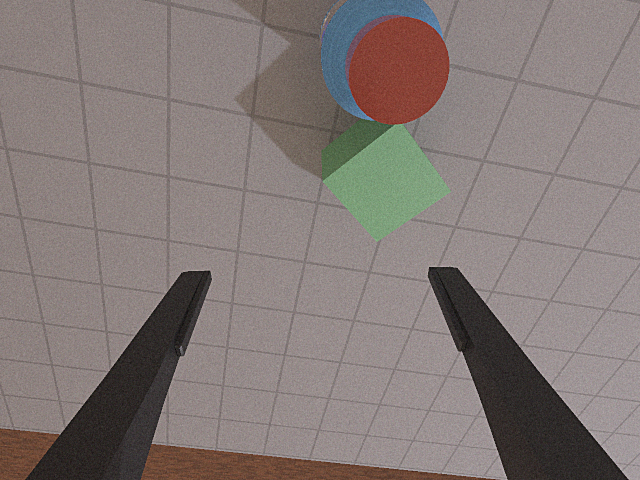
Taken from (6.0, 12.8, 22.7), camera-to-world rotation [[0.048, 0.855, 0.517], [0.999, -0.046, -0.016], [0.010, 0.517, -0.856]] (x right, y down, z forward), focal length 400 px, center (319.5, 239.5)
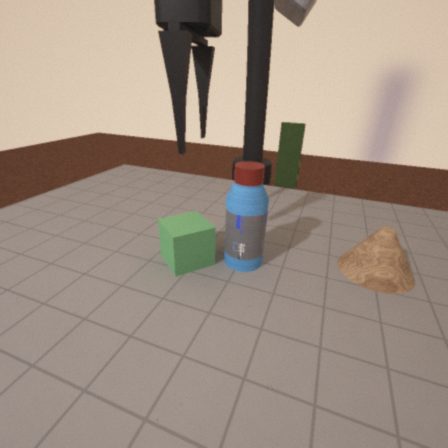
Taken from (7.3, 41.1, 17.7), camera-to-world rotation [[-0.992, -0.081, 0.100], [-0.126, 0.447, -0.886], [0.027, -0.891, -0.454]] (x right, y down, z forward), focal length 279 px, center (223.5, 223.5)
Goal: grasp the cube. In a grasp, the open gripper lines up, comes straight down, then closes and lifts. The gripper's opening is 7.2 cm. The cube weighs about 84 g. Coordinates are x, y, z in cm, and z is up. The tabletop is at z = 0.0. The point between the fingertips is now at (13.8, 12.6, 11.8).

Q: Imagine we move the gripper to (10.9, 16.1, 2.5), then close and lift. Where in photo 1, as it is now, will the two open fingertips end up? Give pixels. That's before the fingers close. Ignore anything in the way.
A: (313, 111) and (459, 109)

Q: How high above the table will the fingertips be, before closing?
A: 2.5 cm

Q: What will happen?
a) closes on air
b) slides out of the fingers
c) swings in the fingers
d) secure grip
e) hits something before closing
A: b

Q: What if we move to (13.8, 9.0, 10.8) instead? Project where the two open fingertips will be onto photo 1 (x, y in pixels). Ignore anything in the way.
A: (118, 261) and (320, 257)

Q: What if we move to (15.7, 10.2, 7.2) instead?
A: (191, 248) and (348, 246)
